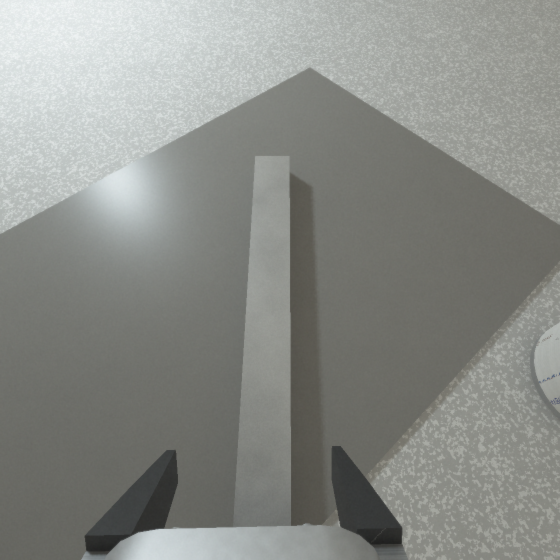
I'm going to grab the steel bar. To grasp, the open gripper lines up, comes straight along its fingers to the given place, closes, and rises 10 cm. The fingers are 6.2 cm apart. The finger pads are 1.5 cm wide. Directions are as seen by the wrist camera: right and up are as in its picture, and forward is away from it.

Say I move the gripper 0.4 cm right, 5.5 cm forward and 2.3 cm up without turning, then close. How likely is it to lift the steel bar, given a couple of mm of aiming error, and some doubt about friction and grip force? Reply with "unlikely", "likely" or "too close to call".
unlikely

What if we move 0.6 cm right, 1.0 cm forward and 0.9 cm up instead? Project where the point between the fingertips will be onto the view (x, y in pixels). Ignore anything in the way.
(270, 431)

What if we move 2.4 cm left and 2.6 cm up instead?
(195, 397)

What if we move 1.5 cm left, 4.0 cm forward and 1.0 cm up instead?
(230, 406)

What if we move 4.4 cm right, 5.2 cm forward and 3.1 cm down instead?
(342, 475)

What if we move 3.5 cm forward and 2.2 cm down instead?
(259, 474)

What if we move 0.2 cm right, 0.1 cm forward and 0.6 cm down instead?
(260, 476)

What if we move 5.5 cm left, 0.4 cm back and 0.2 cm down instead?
(112, 474)
